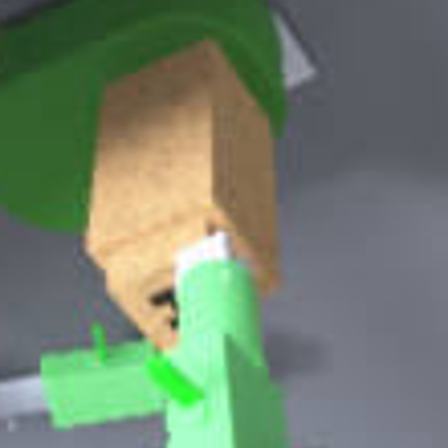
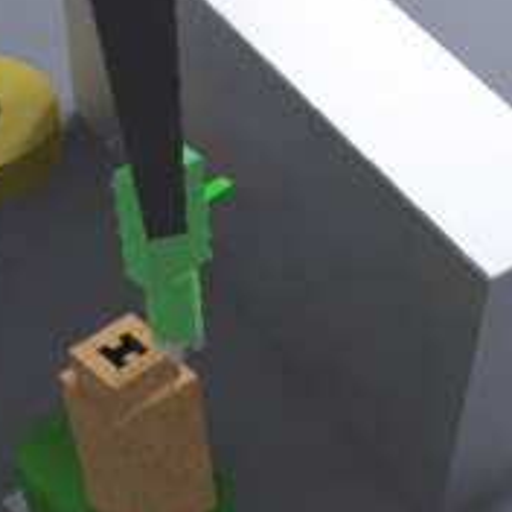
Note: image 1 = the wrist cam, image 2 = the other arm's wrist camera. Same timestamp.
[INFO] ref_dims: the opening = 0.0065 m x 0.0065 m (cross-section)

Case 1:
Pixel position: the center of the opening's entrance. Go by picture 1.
[184, 305]
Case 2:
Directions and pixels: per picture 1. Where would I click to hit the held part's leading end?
[213, 258]
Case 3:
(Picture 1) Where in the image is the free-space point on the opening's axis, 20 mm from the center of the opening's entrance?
[182, 436]
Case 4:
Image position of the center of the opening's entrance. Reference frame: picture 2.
[122, 350]
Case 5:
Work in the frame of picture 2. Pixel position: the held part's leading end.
[178, 346]
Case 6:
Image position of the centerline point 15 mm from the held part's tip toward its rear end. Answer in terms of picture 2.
[170, 279]
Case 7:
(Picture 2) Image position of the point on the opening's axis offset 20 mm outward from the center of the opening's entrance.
[104, 257]
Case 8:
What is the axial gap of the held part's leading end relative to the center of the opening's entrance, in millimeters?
1.6
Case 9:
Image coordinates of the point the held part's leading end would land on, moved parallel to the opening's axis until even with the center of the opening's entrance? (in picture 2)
[179, 353]
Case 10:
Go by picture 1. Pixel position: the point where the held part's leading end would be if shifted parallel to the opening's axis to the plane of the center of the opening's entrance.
[213, 248]
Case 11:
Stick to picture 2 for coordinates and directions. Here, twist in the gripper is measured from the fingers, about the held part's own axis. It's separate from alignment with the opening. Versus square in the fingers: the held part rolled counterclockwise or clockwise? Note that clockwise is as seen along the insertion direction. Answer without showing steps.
Counterclockwise
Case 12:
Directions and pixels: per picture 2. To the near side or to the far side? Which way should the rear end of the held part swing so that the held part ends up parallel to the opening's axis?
Far side
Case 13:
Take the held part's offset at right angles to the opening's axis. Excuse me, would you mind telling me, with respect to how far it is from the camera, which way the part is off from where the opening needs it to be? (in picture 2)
Too near the camera
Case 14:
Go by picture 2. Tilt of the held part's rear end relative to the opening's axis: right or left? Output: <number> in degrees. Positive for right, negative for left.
+1.4
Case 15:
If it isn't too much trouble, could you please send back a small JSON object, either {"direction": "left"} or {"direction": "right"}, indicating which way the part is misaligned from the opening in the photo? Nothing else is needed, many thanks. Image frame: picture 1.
{"direction": "right"}
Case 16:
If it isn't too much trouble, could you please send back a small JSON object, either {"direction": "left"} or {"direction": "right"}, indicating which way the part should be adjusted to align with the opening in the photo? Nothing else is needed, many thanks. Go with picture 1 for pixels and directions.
{"direction": "left"}
